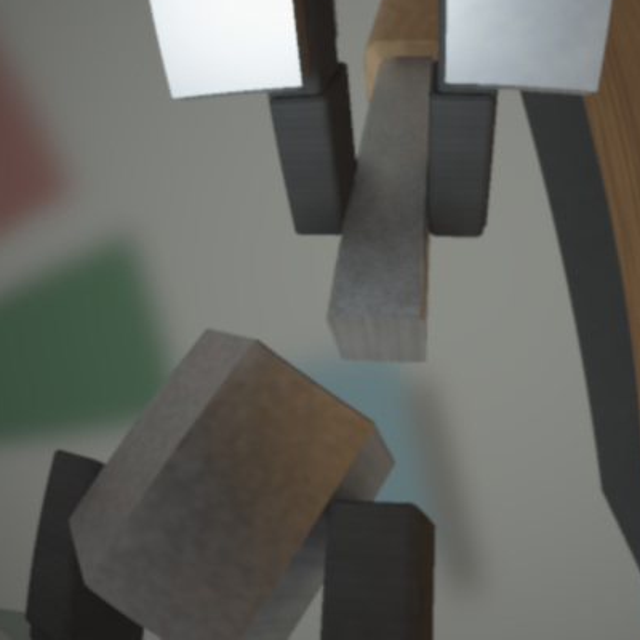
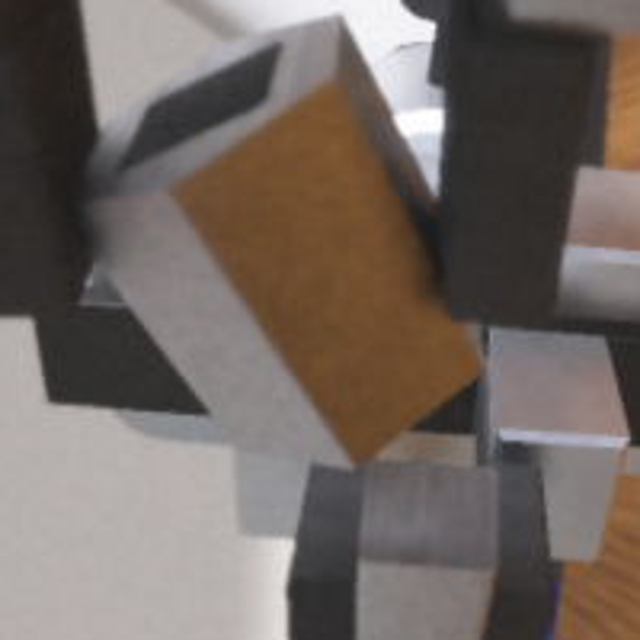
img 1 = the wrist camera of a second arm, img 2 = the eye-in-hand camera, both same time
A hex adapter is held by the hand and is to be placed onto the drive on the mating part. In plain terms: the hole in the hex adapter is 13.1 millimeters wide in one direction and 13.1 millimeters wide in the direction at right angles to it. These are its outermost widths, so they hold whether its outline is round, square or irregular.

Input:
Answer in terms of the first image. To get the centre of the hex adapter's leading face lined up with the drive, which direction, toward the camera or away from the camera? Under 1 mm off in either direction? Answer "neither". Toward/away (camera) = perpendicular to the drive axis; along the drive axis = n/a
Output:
Away
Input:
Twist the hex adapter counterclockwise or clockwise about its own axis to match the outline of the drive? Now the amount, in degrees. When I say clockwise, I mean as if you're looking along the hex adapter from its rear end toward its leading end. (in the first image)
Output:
Clockwise, 5°
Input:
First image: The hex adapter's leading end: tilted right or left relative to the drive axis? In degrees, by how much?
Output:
Right, 25°
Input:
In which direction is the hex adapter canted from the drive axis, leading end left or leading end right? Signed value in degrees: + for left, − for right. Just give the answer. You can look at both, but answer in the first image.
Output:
-25
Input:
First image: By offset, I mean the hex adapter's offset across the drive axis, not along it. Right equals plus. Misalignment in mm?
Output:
-8.8 mm
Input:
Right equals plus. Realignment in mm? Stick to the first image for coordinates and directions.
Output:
8.8 mm
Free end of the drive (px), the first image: [379, 341]
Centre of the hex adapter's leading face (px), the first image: [301, 397]
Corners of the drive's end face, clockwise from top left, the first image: [324, 316], [424, 319], [426, 362], [341, 359]
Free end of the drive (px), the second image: [430, 512]
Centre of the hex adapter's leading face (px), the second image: [360, 364]
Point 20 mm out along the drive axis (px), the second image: [446, 351]
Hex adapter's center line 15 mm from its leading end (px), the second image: [282, 237]
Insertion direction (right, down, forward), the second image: [-0.02, 0.72, 0.69]
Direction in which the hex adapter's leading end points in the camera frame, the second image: [0.42, 0.68, 0.60]
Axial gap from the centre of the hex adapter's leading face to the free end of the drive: 11.4 mm
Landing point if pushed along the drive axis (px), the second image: [359, 450]
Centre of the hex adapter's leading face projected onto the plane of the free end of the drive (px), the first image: [315, 312]
